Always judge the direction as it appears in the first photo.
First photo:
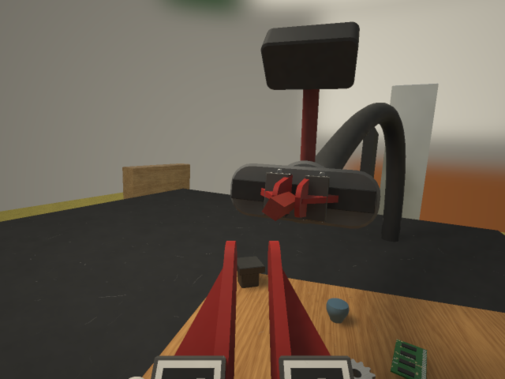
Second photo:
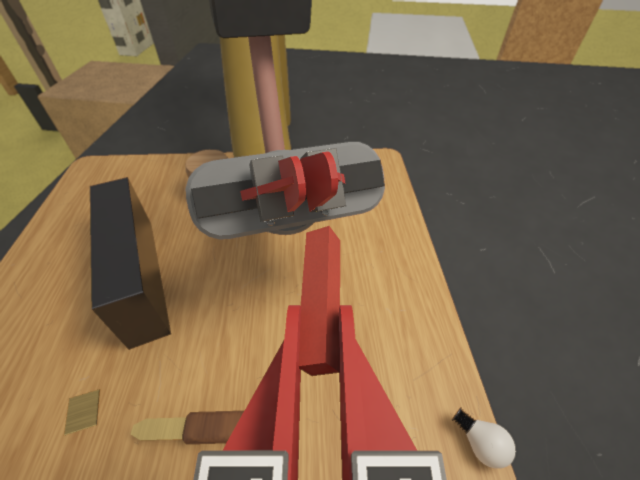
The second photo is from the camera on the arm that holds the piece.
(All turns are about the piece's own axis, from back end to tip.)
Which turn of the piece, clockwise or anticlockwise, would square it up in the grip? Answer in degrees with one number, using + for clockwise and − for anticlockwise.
-27.5

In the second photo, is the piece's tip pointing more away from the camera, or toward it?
Away

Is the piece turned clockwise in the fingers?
Yes

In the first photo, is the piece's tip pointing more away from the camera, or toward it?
Toward
